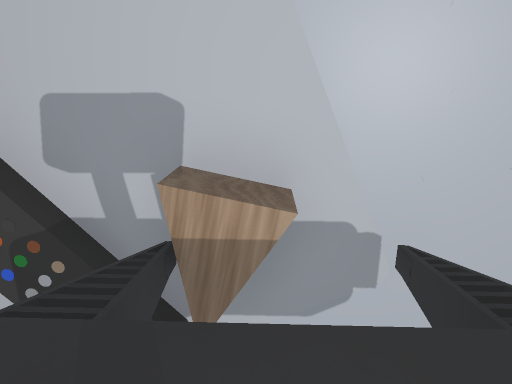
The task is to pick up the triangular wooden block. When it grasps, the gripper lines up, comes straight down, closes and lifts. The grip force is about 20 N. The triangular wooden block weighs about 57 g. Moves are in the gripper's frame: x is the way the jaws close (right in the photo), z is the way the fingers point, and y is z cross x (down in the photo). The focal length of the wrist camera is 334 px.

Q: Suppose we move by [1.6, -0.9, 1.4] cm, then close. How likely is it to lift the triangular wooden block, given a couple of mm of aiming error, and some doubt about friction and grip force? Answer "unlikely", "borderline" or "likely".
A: unlikely

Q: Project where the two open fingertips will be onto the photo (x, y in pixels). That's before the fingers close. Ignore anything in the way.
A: [211, 225] and [418, 228]

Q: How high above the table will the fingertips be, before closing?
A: 1.1 cm
